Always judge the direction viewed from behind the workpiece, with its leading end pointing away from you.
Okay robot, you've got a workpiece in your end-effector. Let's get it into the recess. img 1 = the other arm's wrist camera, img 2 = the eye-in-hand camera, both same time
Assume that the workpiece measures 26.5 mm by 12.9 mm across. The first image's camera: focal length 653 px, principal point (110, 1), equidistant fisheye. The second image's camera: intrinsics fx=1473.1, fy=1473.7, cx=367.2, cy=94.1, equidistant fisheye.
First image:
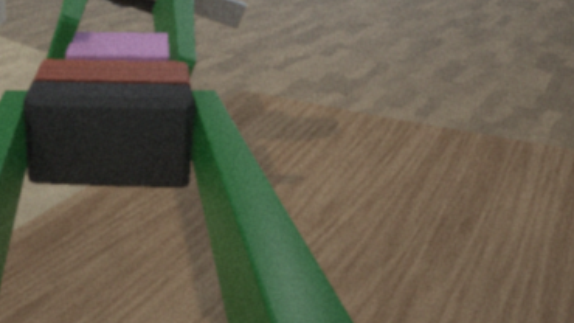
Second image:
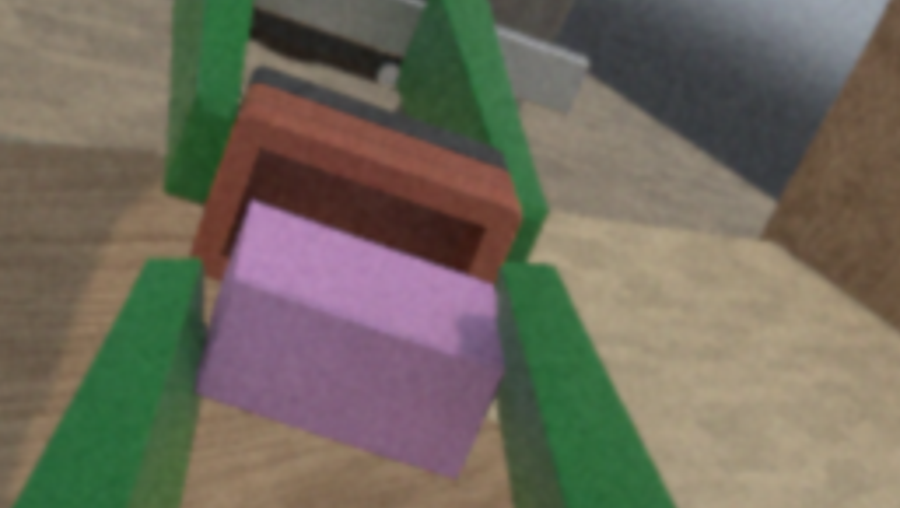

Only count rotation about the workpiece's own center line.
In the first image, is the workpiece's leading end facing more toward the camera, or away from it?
toward
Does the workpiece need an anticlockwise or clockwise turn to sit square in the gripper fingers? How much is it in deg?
19° anticlockwise
